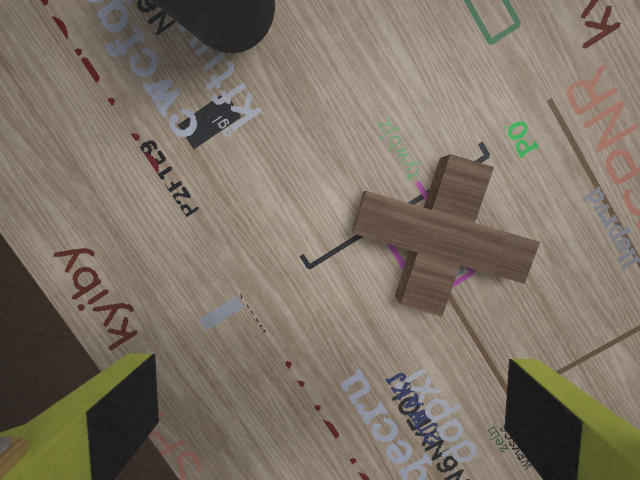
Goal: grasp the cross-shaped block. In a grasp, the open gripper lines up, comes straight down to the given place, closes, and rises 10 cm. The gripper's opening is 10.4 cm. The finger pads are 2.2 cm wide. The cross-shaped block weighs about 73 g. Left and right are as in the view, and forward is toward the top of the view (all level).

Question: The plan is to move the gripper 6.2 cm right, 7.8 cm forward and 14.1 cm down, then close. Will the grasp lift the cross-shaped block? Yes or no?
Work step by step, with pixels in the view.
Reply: Open fingertips: (344, 168) and (500, 168)
Their height above the table: 1.1 cm
Way in: clear.
The fingers overlap it by 1.1 cm from their tips.
Width at the pads: 2.8 cm
Once gripped, the pads press on it head-on.
Weight: about 73 g
Center of mass: (440, 236), 4.6 cm horizontally from the middle of where it's gripped
The pads can hold that.
Answer: Yes
